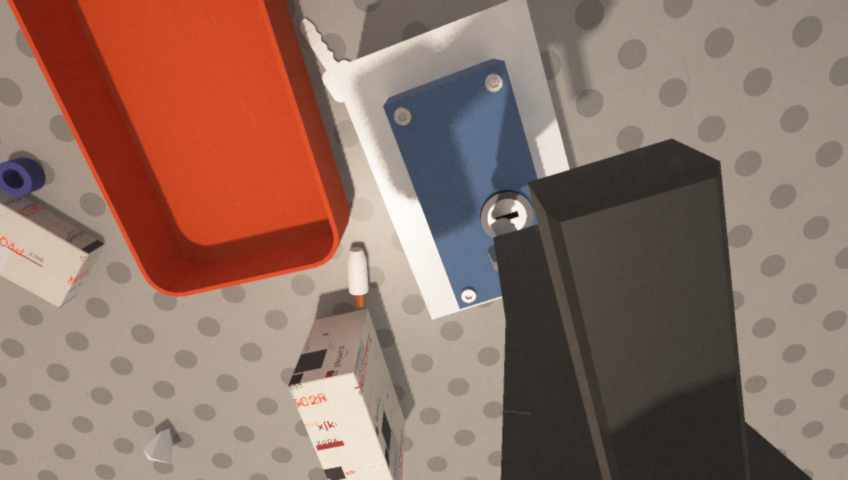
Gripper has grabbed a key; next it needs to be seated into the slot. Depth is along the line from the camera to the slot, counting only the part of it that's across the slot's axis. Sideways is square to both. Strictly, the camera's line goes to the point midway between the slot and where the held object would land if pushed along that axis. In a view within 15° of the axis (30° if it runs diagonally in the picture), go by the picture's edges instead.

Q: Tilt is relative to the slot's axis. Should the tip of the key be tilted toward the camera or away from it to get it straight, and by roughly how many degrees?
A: Toward the camera, 4°

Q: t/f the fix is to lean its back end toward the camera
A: false

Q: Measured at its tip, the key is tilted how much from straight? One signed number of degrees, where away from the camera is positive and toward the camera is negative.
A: +4°

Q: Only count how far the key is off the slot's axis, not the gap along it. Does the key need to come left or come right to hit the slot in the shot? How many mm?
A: Right, 3.0 mm

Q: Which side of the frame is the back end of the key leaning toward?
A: Right

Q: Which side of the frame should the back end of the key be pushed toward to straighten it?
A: Left
